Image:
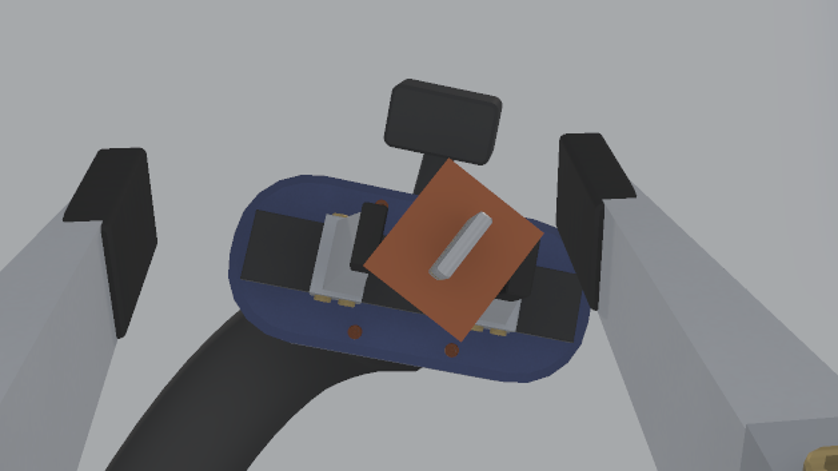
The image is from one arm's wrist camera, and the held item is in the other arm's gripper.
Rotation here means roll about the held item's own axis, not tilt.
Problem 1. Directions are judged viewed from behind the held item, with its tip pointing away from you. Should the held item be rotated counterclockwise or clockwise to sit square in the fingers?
Clockwise
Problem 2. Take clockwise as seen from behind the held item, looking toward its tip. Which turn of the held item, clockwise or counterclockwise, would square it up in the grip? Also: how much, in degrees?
Clockwise, 27°
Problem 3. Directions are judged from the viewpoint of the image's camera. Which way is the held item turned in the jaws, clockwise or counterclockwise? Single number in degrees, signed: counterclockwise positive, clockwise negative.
-27
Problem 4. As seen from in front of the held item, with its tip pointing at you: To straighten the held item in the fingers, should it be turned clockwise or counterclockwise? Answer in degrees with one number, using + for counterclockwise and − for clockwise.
27
